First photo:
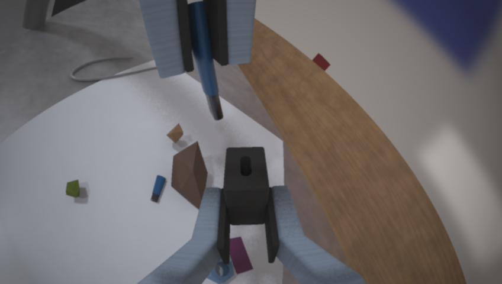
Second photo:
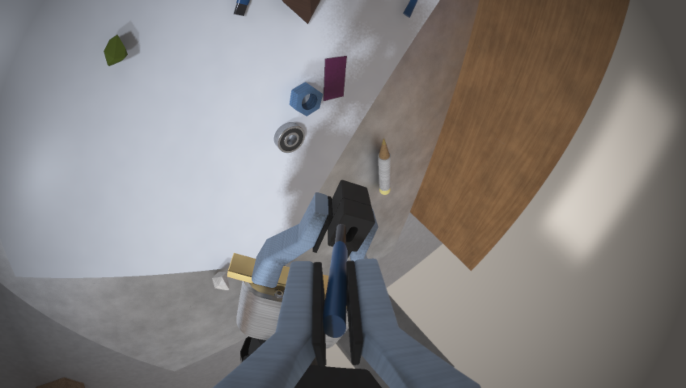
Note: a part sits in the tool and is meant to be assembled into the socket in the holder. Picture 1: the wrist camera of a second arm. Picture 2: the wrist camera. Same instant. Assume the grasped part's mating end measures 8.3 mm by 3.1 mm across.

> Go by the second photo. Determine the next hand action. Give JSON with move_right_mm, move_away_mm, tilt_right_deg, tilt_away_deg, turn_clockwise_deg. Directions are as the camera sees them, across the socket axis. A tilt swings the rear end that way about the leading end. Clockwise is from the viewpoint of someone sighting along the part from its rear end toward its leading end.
{"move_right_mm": 3.3, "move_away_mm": 13.3, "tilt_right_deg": 6, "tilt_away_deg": 3, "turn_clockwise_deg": 22}
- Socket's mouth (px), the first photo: [245, 165]
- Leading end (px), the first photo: [216, 114]
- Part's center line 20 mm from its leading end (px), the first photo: [202, 52]
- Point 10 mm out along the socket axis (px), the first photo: [245, 140]
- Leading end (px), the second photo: [341, 233]
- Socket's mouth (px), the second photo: [350, 234]
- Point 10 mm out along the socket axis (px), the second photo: [353, 253]
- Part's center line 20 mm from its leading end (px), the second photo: [337, 282]
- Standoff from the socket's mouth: 12.6 mm
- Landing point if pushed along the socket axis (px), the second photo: [339, 209]
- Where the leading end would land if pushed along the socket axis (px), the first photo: [220, 144]
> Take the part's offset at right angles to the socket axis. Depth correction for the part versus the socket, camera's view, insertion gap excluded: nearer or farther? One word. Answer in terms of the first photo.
nearer
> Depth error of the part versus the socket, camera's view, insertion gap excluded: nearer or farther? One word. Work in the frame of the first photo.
farther
